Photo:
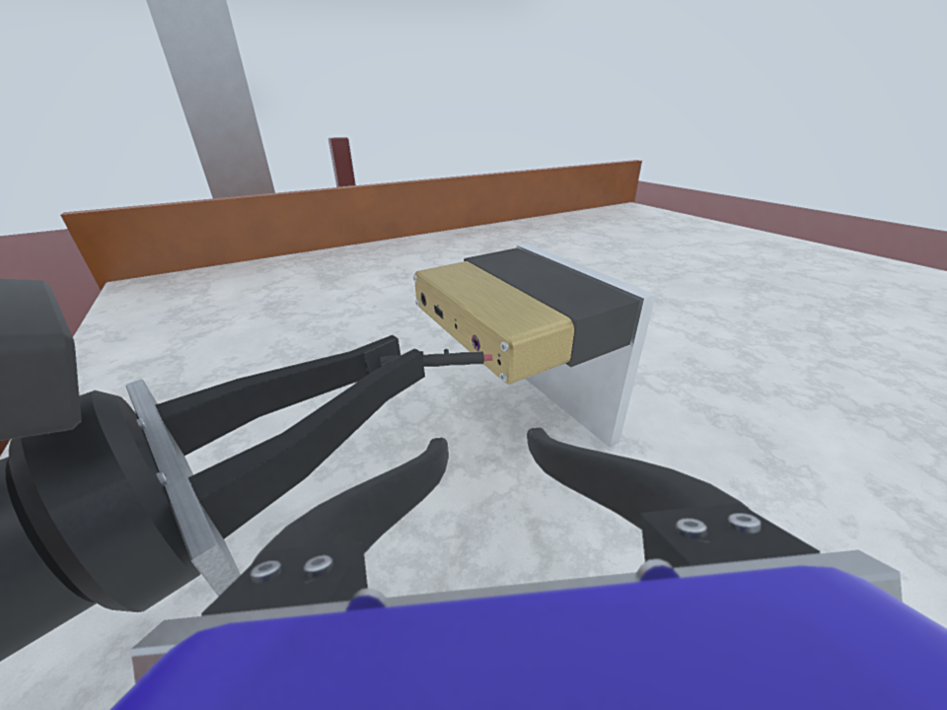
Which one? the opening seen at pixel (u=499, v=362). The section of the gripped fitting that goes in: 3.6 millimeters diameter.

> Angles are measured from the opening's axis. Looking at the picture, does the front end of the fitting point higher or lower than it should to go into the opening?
lower

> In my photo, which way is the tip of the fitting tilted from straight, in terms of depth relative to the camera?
Toward the camera

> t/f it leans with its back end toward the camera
false

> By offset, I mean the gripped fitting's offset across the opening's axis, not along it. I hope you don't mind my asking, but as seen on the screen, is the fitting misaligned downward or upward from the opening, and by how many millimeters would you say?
Upward, 3.7 mm

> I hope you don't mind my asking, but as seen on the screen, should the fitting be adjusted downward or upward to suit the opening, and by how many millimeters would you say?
Downward, 3.7 mm

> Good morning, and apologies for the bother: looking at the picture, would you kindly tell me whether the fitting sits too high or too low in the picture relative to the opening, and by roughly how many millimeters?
Too high, by 3.7 mm

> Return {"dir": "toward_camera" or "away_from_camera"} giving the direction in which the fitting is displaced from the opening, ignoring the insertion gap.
{"dir": "toward_camera"}

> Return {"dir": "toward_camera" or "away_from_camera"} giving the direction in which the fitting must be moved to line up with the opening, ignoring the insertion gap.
{"dir": "away_from_camera"}

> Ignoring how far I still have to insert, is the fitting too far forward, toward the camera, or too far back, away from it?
It's too far forward.
